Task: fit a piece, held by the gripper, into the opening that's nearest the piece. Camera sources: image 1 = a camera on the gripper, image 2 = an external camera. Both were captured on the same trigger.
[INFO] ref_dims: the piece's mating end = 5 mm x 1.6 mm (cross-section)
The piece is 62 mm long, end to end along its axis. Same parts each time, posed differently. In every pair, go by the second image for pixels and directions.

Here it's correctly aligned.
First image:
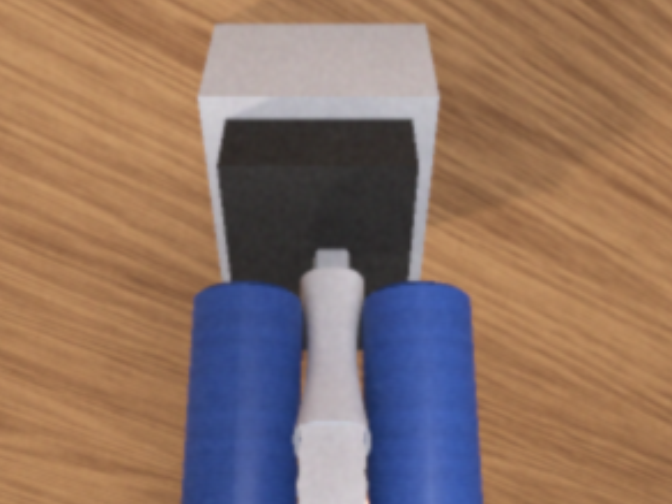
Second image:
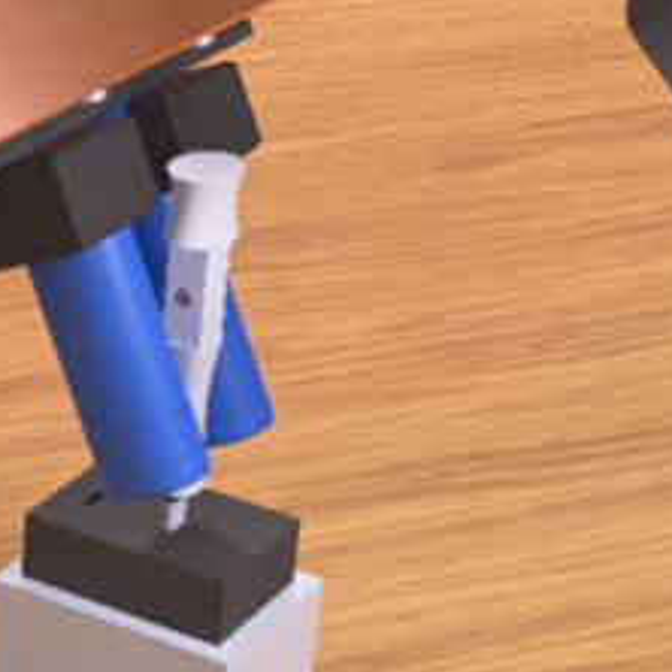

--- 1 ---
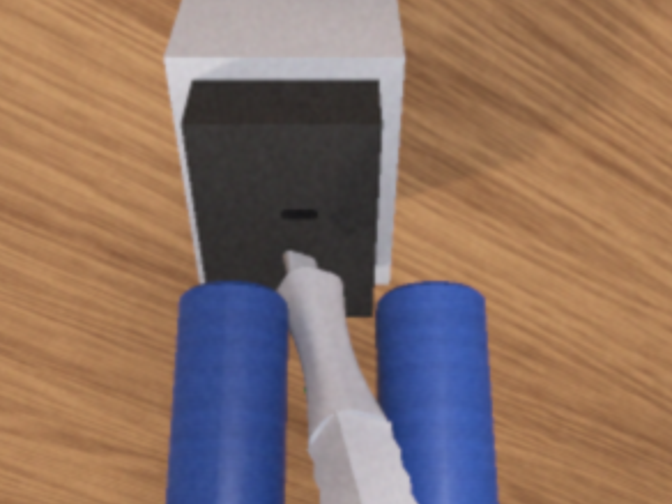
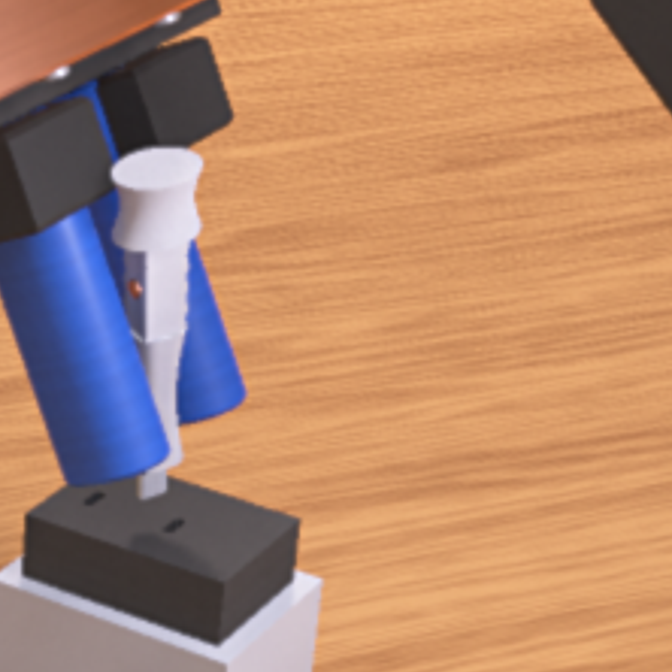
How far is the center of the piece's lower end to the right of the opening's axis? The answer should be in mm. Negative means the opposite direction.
-4

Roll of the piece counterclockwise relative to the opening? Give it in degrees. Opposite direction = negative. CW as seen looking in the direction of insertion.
-29

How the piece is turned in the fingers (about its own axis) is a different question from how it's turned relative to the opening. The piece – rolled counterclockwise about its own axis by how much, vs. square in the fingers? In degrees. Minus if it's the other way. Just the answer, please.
-29
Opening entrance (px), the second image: [173, 525]
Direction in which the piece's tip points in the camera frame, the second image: [0.07, 0.82, 0.56]
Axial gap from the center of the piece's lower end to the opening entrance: 5 mm

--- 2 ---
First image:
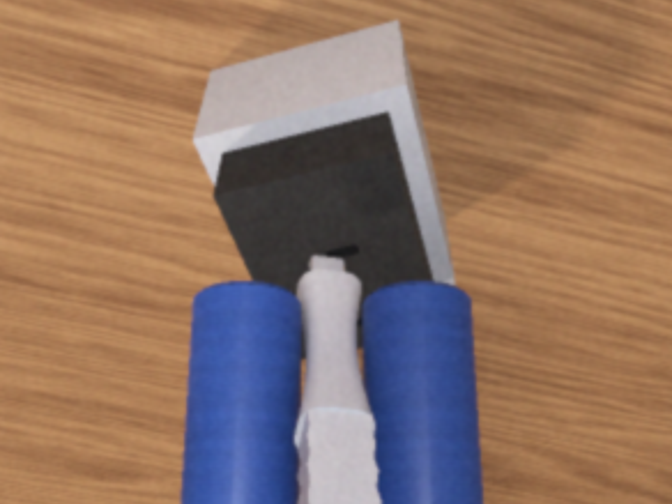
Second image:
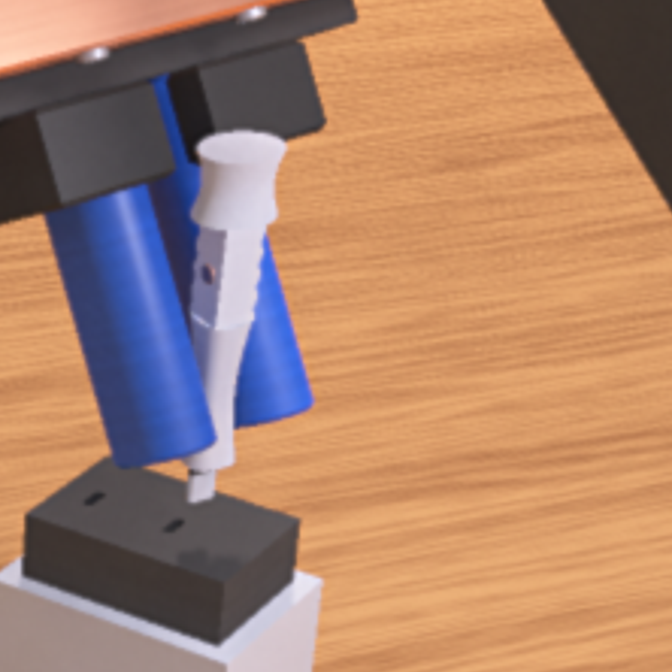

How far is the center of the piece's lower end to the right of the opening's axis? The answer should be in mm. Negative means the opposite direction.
4

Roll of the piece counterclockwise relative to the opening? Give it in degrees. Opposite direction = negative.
-26

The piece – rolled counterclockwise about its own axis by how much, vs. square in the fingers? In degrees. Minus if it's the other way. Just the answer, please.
-10
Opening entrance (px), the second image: [173, 525]
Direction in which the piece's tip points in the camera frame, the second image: [-0.03, 0.88, 0.47]
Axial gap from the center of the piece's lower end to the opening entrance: 6 mm

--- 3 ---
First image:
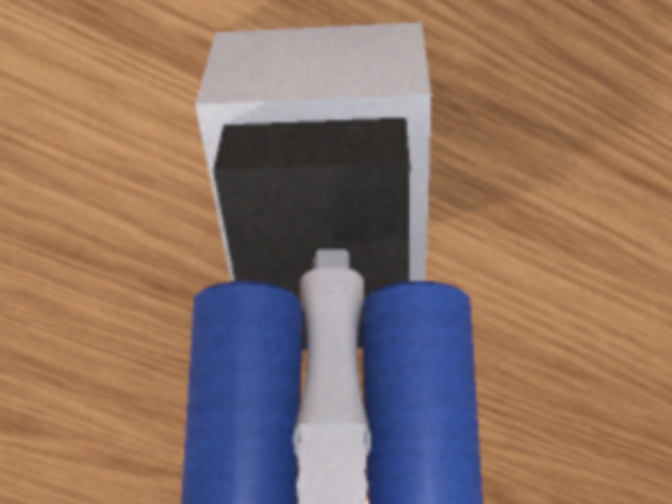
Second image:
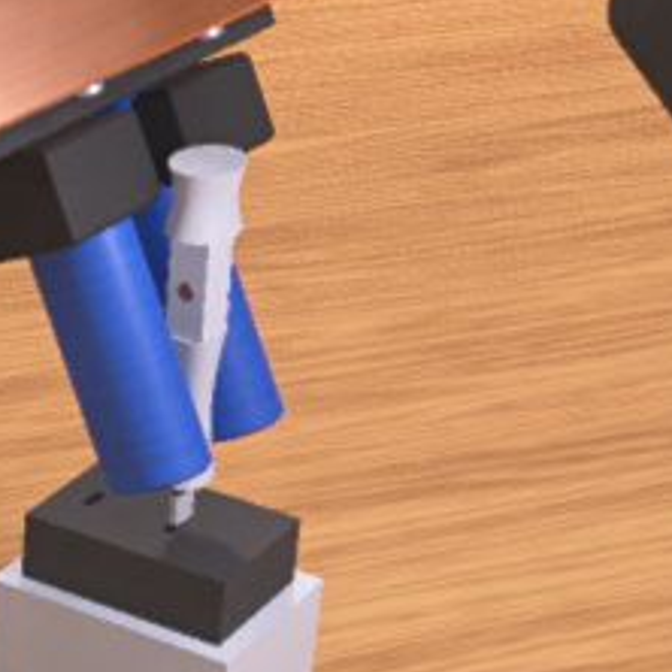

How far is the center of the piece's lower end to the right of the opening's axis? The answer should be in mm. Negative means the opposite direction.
1

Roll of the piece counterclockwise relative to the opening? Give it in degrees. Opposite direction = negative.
-4

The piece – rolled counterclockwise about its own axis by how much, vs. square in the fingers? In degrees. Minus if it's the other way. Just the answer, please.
0
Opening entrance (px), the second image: [173, 525]
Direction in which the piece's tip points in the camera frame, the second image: [0.00, 0.91, 0.41]
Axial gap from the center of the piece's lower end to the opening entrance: 2 mm

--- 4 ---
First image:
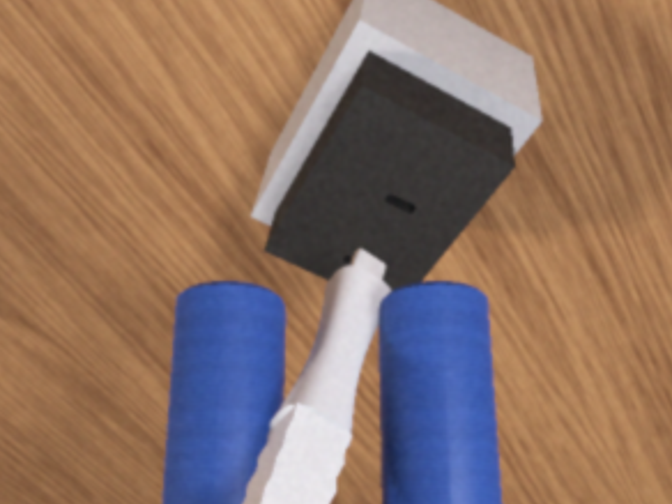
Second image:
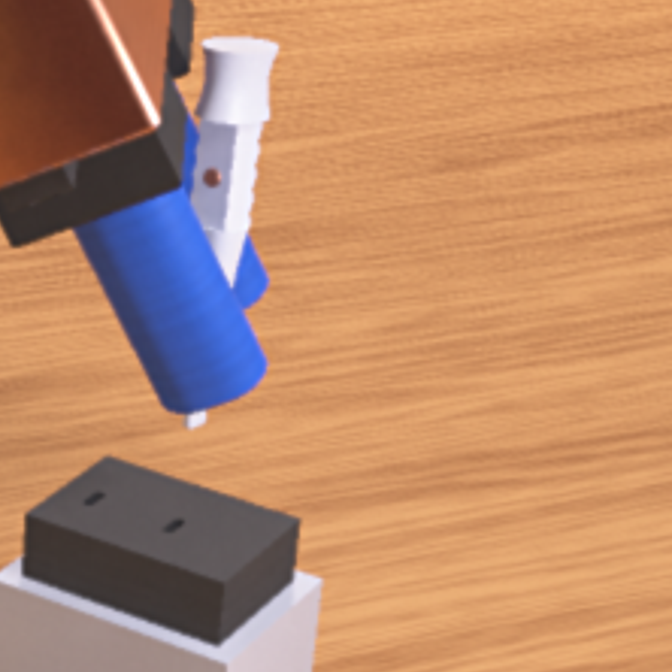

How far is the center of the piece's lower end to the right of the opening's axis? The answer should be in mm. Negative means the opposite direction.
2

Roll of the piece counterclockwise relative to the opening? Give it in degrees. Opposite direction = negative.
-4

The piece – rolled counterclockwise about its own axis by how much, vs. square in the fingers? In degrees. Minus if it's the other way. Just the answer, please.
-32
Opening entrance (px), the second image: [173, 525]
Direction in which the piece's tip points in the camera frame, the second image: [-0.07, 0.96, 0.28]
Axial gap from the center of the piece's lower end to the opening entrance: 17 mm
